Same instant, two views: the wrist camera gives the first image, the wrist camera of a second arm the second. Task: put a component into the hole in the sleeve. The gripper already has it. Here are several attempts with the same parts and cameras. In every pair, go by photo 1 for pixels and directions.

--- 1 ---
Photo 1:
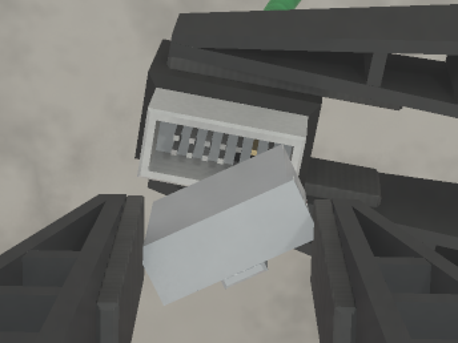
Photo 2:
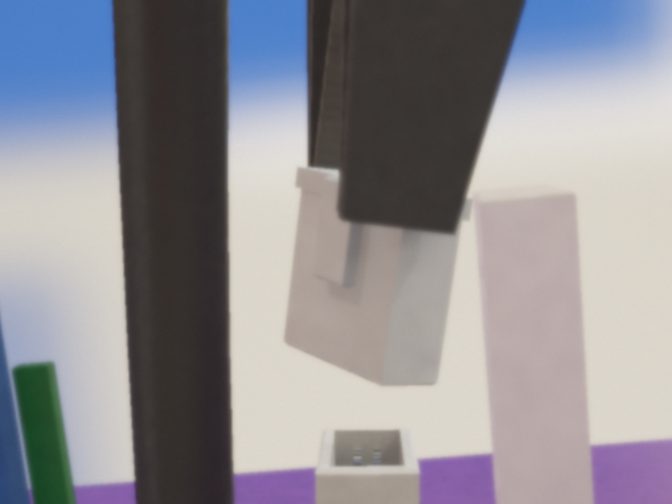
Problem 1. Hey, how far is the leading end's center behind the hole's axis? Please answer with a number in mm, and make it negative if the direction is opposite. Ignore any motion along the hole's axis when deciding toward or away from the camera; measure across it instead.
0.8

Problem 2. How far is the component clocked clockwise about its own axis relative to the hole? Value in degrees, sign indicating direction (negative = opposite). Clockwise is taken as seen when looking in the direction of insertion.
-35.0

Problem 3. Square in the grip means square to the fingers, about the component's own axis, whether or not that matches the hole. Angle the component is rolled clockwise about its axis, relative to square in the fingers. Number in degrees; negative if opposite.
-26.2

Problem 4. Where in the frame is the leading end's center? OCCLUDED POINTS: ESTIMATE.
[229, 195]

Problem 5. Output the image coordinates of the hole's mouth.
[220, 158]

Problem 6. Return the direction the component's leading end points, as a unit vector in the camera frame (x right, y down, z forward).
[-0.02, -0.23, 0.97]

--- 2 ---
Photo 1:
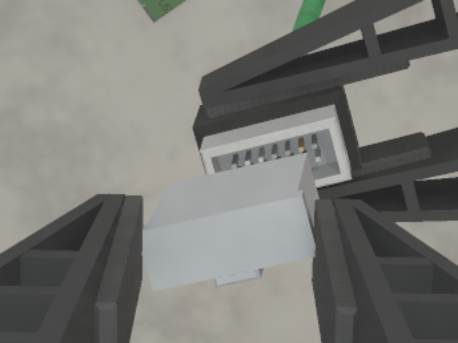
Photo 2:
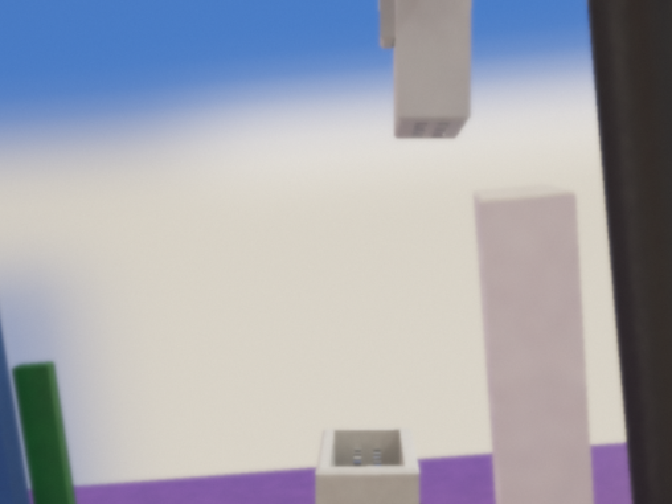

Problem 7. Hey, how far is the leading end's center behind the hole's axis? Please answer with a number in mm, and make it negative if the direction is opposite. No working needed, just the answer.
-5.2

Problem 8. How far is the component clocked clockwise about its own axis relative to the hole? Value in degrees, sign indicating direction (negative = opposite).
0.2

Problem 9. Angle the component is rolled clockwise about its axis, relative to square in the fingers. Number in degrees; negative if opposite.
-16.5

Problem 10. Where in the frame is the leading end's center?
[245, 192]

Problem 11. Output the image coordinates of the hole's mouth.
[275, 165]

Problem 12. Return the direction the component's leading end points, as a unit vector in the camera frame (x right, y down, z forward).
[0.10, -0.26, 0.96]

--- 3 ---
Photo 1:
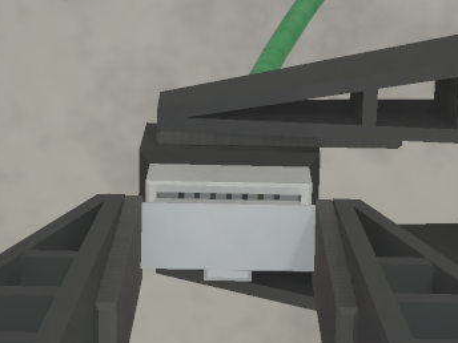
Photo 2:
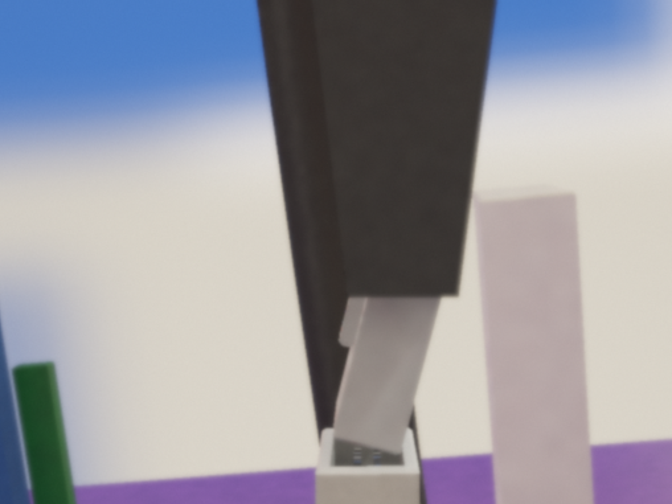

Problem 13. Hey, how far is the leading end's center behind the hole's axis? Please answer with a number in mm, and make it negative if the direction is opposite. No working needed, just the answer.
0.1

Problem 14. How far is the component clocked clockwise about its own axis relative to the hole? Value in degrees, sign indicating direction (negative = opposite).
0.0

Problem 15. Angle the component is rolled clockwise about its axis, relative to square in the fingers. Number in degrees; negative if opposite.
-0.1

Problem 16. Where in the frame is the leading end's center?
[226, 226]

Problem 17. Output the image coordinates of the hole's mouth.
[228, 220]

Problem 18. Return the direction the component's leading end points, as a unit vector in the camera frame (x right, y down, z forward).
[-0.04, 0.02, 1.00]
